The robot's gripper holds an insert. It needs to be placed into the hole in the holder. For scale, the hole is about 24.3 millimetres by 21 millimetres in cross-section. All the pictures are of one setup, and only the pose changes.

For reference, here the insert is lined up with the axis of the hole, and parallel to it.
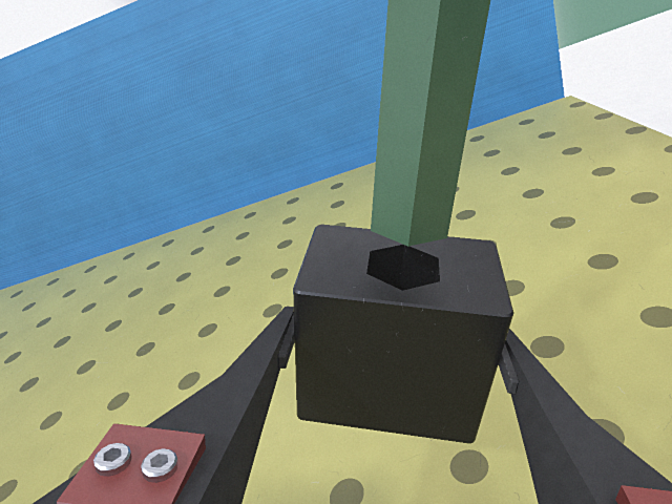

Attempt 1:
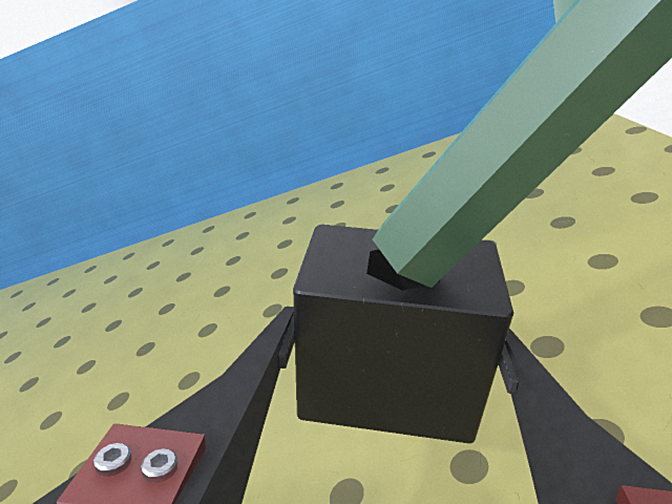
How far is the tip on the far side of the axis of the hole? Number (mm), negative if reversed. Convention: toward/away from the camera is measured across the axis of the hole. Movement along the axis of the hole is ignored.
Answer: -4.7
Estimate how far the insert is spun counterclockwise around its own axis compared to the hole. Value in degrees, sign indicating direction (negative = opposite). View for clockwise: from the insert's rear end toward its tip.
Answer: -12.5
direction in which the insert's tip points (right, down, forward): [-0.55, 0.66, 0.51]

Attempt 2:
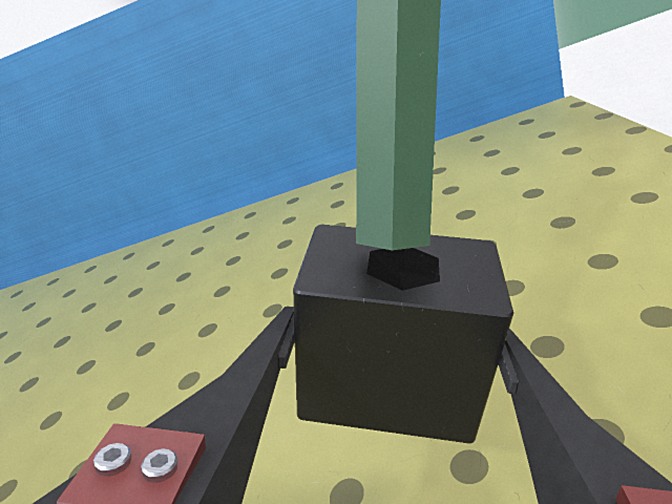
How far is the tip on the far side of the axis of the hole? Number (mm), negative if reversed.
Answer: 2.6
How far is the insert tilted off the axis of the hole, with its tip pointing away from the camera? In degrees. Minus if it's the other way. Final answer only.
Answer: -17.2
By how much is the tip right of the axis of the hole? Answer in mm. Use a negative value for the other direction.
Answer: -3.9
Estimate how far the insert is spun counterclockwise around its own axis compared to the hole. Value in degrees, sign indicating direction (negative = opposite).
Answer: 0.0
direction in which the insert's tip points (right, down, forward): [0.01, 0.96, 0.27]

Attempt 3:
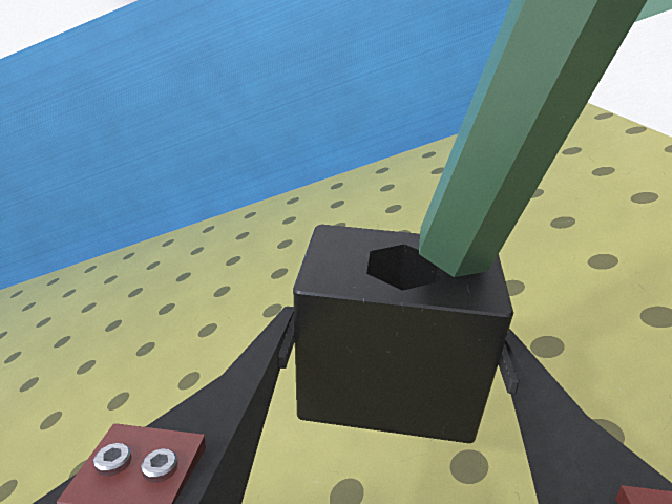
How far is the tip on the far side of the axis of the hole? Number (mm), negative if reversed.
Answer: 6.4
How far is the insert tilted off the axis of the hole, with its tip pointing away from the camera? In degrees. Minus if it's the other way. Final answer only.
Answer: 8.9
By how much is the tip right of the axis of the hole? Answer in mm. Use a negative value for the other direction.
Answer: 13.6
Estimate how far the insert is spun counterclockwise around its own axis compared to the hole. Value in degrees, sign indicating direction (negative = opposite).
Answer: -0.5
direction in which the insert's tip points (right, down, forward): [-0.17, 0.70, 0.69]

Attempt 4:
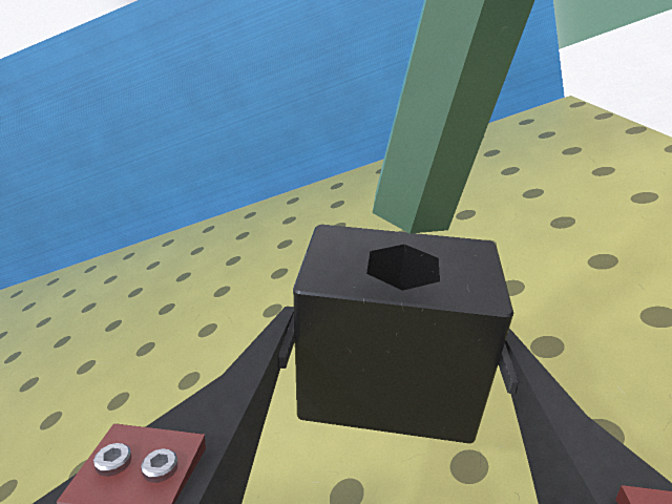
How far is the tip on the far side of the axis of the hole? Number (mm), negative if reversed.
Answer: -0.1
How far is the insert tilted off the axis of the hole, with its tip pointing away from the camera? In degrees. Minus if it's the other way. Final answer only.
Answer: 1.4
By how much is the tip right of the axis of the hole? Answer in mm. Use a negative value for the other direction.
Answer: 0.0
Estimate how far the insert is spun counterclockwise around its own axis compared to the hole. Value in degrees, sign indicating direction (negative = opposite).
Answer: 0.0
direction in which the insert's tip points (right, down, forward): [-0.17, 0.80, 0.58]

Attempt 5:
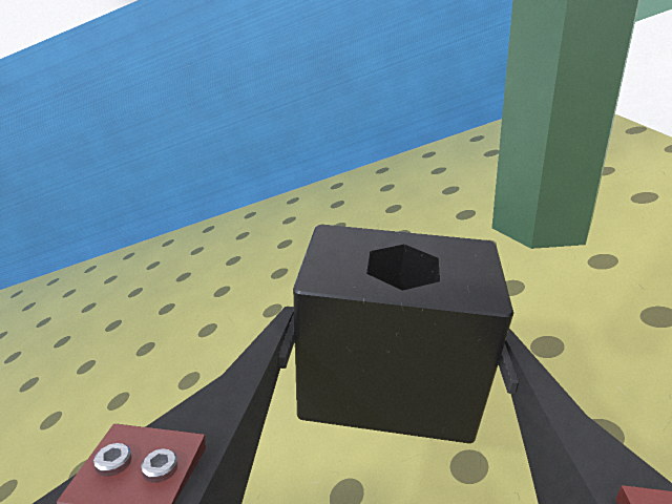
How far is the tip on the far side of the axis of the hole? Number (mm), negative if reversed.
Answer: -5.4
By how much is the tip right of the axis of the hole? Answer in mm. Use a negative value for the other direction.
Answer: 32.7
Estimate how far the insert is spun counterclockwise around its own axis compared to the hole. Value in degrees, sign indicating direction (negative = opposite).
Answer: -22.3
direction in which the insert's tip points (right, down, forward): [0.09, 0.85, 0.52]
